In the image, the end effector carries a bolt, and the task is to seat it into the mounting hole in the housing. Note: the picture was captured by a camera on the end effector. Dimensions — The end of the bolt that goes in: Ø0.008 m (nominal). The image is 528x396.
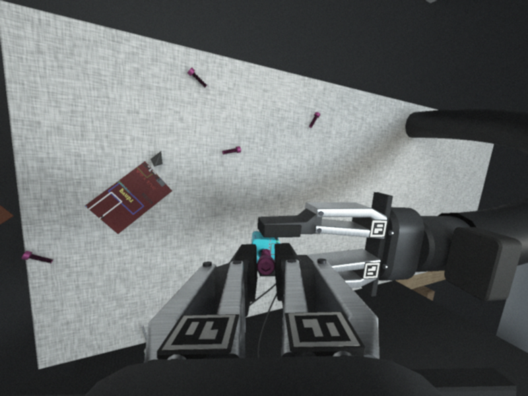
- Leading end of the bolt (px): (266, 253)
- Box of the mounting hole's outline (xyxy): [257, 250, 267, 259]
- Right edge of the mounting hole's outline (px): (267, 254)
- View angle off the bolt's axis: 14.9 deg
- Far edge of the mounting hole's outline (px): (263, 259)
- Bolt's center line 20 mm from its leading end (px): (266, 260)
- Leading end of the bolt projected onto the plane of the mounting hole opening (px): (266, 252)
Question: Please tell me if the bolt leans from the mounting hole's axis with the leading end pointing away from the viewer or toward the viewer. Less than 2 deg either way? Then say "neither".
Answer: Away
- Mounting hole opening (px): (262, 255)
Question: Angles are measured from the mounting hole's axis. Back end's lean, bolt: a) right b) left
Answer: b
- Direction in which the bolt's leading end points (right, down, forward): [0.01, -0.04, 1.00]
